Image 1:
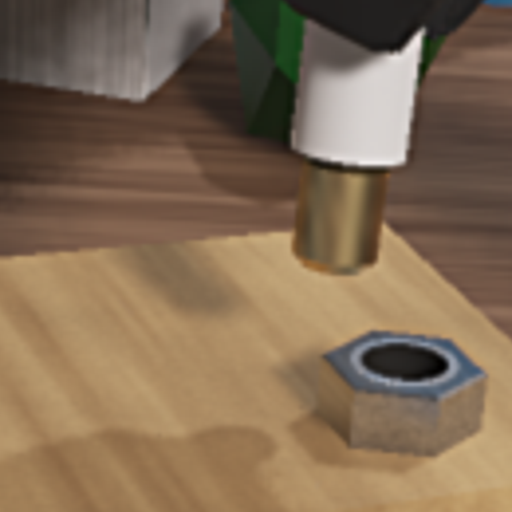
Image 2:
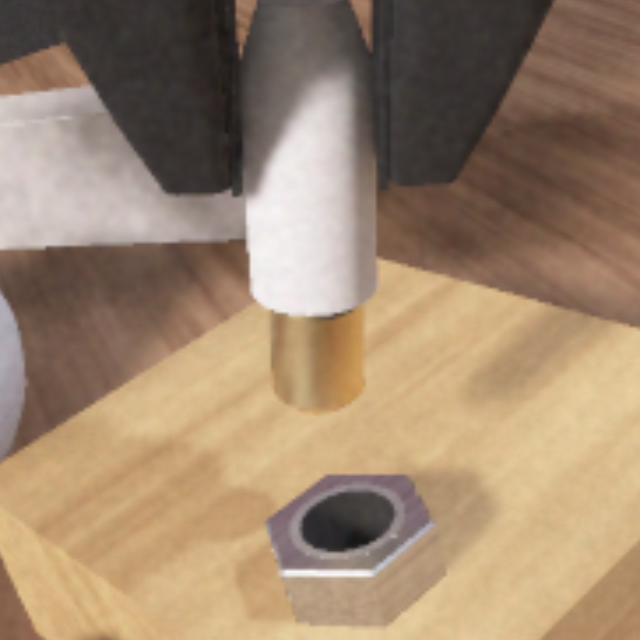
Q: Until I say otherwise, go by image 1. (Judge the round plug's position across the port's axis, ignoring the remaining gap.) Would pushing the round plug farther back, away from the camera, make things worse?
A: Yes

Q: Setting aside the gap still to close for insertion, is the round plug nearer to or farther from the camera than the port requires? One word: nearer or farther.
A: farther

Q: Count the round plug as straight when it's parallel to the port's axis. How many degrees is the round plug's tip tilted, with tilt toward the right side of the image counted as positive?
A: -2.8°

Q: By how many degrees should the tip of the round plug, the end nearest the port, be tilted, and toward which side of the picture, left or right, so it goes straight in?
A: 2.8° to the right

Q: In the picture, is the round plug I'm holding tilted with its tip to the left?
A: Yes

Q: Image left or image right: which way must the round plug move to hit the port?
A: Image right

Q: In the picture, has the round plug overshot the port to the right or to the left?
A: It has overshot to the left.

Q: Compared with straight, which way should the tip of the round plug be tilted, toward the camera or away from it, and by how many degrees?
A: Away from the camera, 9.6°
